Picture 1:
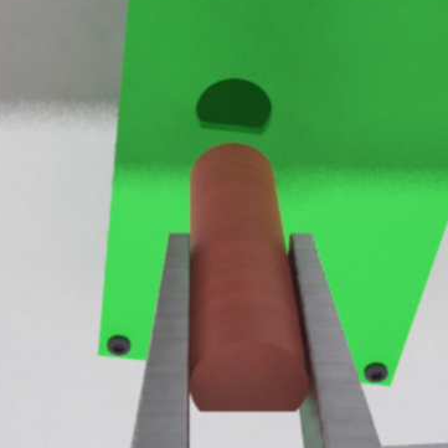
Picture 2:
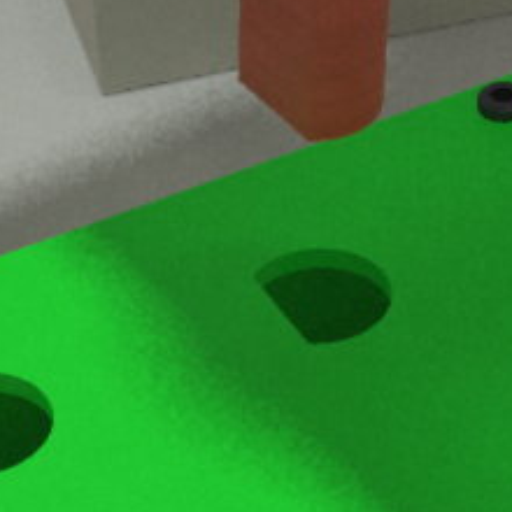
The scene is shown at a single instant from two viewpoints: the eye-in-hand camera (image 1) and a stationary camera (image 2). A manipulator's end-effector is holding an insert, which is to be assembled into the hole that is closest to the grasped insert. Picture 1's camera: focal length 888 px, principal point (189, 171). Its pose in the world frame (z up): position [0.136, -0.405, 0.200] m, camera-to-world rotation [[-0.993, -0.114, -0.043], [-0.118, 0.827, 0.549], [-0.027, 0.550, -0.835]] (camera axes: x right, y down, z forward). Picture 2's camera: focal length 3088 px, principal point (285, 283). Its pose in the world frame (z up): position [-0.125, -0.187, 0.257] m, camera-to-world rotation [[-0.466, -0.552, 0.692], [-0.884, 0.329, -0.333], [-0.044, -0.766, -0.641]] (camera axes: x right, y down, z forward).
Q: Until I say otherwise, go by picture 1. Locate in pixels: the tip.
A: (231, 180)
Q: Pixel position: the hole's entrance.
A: (233, 112)
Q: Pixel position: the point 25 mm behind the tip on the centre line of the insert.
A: (238, 253)
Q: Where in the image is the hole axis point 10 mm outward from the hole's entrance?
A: (234, 135)
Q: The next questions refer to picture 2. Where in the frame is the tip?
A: (308, 96)
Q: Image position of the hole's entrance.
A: (318, 295)
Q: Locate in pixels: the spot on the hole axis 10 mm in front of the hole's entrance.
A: (314, 227)
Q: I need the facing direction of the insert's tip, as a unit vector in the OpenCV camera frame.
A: [-0.03, 0.78, 0.63]
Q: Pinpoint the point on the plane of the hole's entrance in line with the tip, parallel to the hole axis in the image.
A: (317, 290)
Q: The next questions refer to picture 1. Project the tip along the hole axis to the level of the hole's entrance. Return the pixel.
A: (230, 110)
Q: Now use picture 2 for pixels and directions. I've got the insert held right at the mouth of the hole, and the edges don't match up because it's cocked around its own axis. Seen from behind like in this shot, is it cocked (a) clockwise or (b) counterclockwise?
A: b
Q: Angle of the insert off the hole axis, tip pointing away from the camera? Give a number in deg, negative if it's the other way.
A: -1
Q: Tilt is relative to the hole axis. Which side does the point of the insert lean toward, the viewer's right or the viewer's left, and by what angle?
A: The viewer's left, 4°
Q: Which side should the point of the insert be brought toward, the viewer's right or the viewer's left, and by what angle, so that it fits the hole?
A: The viewer's right, 4°
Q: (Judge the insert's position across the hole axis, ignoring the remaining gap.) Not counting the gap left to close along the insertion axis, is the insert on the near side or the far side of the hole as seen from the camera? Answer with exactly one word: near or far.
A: far
